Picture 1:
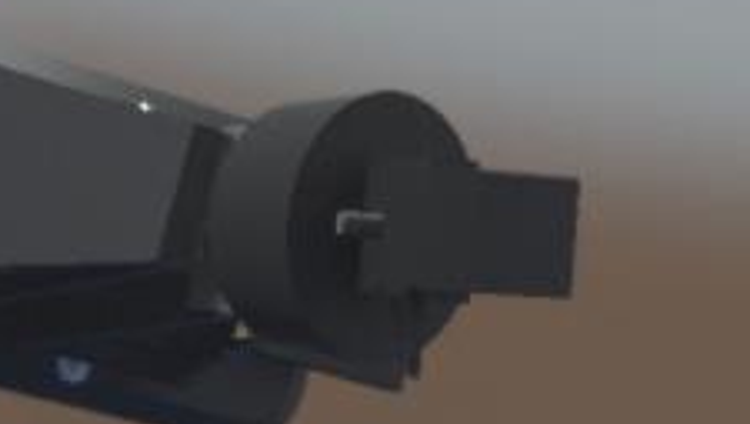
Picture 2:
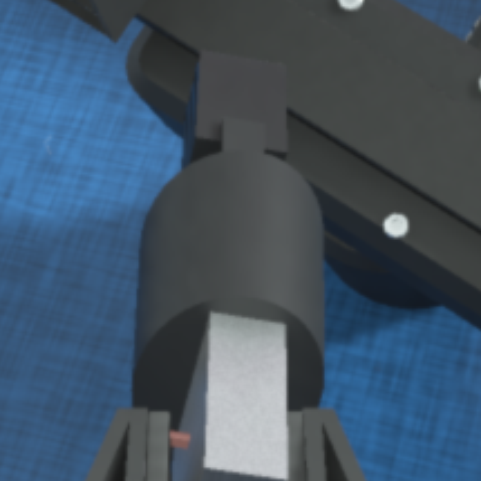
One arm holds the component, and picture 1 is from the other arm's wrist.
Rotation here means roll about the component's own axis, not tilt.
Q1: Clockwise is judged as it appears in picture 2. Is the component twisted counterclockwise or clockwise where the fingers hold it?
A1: clockwise
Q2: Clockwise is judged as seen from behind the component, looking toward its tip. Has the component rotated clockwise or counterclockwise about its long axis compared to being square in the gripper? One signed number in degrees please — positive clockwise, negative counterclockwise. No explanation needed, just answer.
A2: 11
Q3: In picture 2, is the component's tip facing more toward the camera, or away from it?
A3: away
